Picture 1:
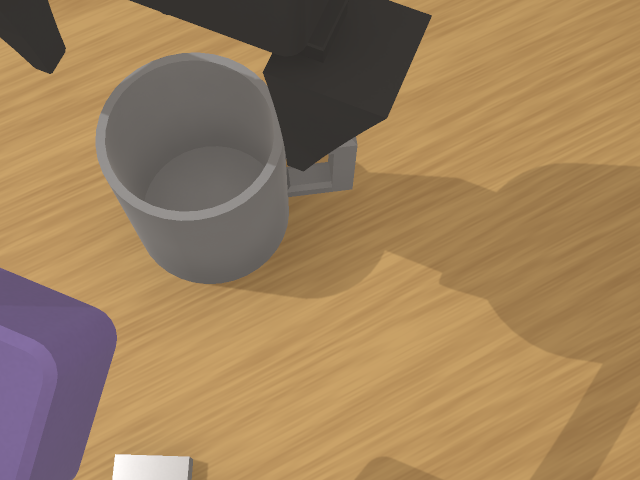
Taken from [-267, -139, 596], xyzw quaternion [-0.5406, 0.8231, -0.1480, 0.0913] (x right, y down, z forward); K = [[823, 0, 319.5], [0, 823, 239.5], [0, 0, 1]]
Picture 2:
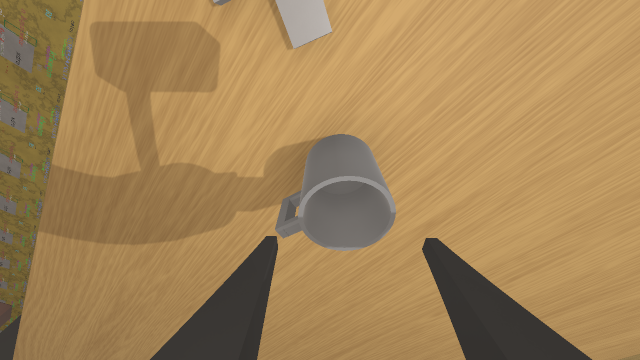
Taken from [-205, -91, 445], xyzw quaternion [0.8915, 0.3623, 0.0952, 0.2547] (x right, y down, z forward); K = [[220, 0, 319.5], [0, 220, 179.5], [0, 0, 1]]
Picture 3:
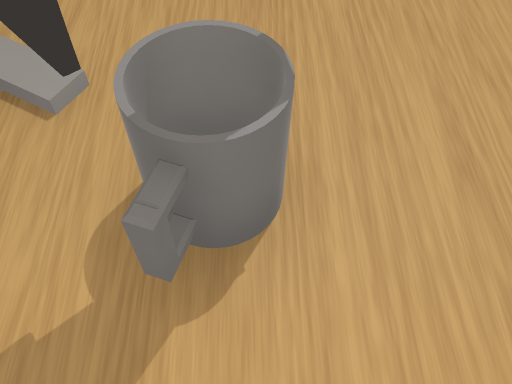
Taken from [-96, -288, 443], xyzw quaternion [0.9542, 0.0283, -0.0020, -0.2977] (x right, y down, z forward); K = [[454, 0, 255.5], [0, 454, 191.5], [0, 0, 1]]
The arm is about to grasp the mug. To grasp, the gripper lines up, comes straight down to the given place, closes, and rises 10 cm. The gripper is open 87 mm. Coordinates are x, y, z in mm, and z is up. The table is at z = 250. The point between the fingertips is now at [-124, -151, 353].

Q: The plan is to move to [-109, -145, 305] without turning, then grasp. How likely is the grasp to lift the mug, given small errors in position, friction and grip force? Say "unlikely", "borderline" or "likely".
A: unlikely

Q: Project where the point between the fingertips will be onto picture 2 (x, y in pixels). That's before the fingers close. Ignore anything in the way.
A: [363, 202]

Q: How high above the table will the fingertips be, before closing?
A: 55 mm

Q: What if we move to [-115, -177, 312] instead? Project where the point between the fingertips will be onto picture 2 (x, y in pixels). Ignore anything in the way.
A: [328, 225]

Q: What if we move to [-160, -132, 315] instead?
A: [329, 155]

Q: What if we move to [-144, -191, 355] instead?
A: [281, 261]
